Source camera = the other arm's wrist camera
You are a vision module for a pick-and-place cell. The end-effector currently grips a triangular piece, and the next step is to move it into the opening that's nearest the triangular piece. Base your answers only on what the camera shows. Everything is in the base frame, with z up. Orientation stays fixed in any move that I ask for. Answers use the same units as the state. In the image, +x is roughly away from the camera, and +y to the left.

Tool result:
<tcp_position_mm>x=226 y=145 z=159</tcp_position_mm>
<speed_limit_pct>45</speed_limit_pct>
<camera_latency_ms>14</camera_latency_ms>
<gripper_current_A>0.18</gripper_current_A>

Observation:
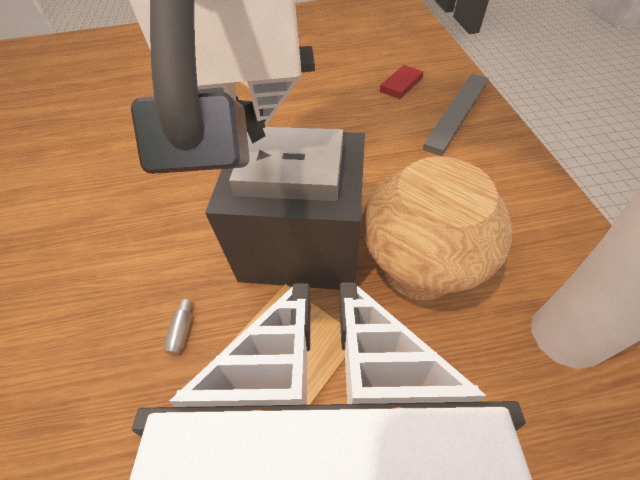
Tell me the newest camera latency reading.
14 ms

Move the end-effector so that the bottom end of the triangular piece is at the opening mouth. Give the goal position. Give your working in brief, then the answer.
Now at x=226 y=145 z=159
Move by x=-5 y=-2 z=-14
x: 226 - 5 = 221
y: 145 - 2 = 143
z: 159 - 14 = 145
Final answer: x=221 y=143 z=145
